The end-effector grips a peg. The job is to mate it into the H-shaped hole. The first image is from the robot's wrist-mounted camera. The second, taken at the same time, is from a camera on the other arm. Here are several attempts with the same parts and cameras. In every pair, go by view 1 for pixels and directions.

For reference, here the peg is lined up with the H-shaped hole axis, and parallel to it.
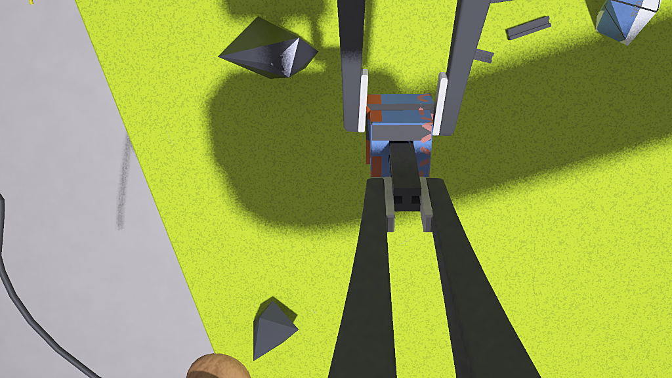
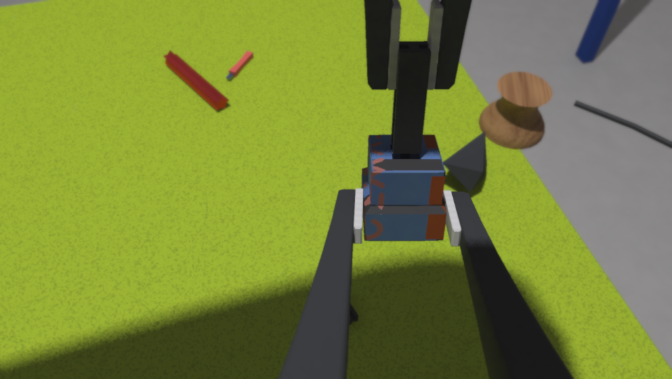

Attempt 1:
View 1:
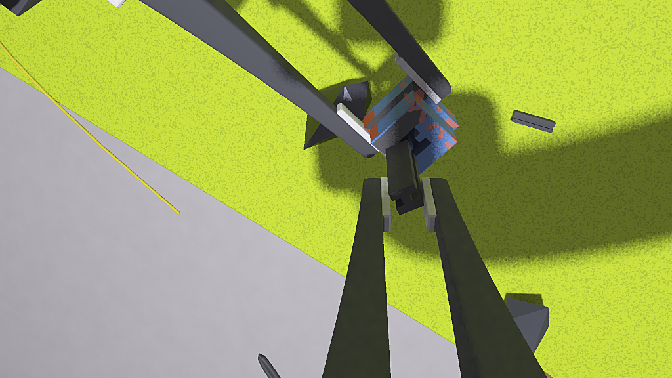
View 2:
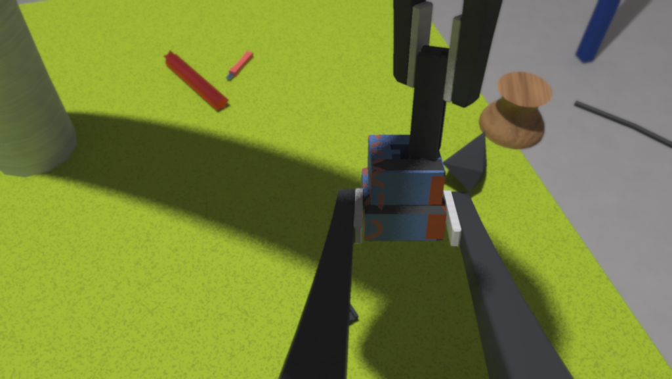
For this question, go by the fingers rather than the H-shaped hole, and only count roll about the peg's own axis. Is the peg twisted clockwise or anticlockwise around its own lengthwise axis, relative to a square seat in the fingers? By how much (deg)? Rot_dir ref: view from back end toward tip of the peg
anticlockwise, 25°

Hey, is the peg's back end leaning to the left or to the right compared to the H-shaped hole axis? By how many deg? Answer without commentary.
0°

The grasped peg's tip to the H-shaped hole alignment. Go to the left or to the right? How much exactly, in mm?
right, 4.4 mm

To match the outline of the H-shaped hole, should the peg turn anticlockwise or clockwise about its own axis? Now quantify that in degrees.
anticlockwise, 20°
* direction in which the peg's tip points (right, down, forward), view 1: [0.05, -0.50, 0.87]
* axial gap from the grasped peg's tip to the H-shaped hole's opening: 0.4 mm

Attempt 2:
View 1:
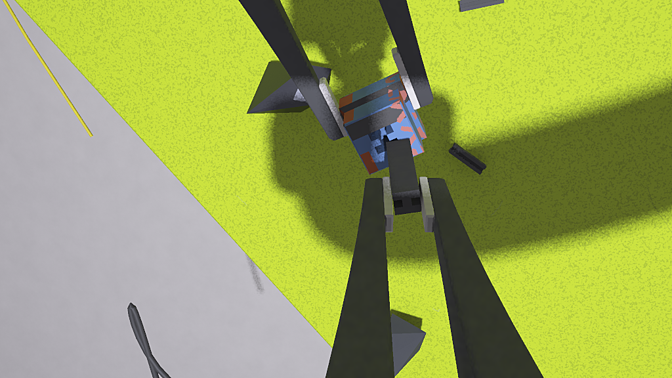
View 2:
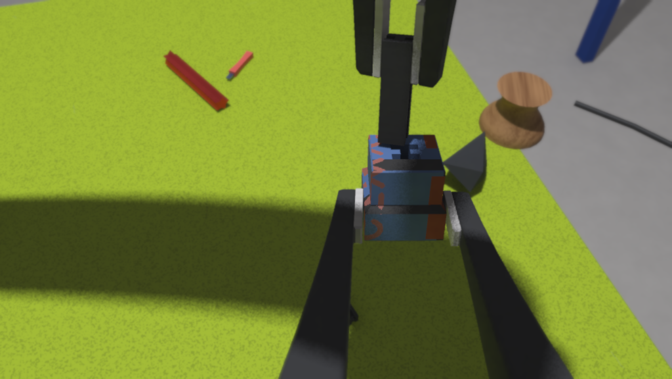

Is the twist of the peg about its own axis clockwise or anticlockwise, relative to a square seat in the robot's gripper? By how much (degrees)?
anticlockwise, 9°

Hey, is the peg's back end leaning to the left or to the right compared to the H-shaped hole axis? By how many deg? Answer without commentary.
right, 1°

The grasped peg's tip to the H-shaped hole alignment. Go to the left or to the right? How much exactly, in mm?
left, 4.3 mm

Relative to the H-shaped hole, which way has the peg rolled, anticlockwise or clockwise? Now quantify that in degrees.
clockwise, 16°
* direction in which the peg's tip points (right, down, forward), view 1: [0.02, -0.56, 0.83]
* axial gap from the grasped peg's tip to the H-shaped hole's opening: 1.2 mm

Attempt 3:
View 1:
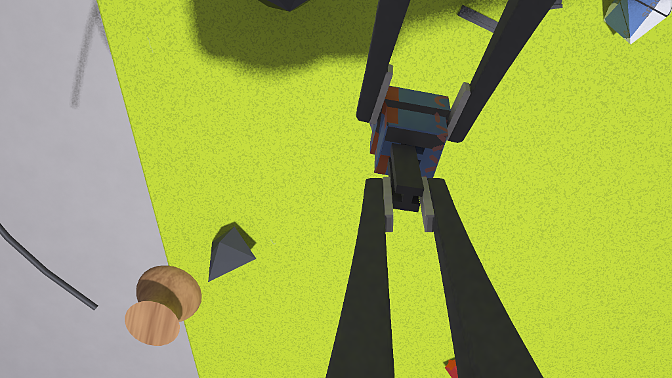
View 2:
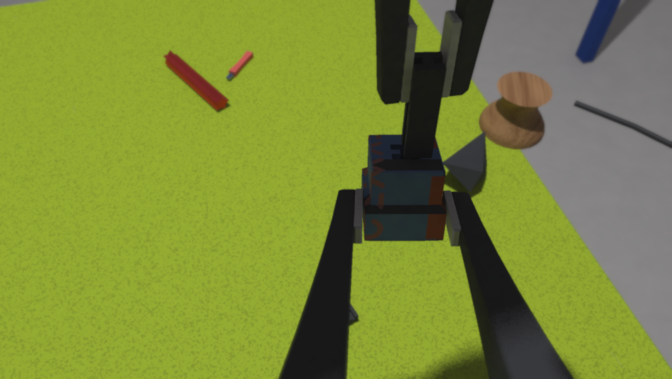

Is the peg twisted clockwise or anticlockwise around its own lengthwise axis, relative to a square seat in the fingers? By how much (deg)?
clockwise, 10°

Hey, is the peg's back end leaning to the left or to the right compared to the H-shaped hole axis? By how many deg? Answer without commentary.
right, 3°

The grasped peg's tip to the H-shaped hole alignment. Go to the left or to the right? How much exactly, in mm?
right, 2.7 mm

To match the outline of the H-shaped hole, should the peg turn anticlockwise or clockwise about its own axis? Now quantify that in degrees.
clockwise, 2°
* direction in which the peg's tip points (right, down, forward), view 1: [0.04, -0.47, 0.88]
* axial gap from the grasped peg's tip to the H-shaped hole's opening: 0.9 mm
